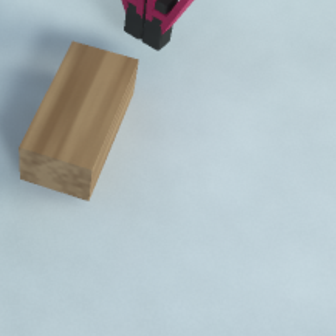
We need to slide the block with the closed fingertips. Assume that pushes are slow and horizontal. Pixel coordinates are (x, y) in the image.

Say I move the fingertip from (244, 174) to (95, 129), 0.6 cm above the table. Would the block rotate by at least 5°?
No.
